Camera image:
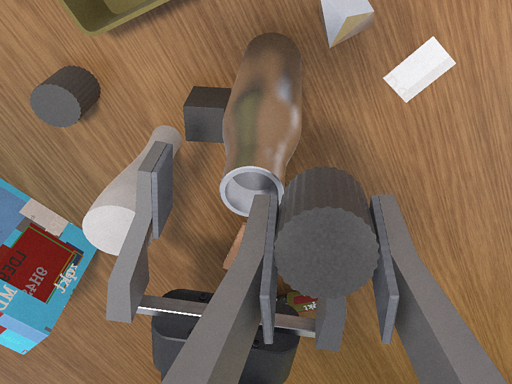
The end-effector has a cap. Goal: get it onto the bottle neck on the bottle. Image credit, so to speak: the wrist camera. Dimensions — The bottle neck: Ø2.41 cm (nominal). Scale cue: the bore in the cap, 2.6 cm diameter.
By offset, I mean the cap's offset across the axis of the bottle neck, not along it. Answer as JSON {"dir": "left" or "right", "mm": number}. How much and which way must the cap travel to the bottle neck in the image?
{"dir": "left", "mm": 26.0}

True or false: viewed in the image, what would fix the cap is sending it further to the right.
False

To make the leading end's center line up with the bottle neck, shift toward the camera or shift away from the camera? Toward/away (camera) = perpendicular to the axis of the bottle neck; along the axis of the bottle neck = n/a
away

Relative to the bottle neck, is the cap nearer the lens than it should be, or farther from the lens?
Nearer

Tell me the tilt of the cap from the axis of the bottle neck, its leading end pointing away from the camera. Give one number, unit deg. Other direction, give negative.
+13

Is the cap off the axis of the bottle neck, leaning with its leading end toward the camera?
no

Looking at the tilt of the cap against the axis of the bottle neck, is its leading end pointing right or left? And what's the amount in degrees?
3° right

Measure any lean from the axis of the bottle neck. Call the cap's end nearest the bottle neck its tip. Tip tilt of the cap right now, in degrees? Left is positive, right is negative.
-3°
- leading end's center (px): (323, 206)
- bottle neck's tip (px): (251, 193)
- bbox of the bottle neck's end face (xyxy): [220, 168, 282, 217]
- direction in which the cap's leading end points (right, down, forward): [0.02, -0.29, 0.96]
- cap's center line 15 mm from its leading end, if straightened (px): (326, 237)
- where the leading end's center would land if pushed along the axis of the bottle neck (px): (322, 187)
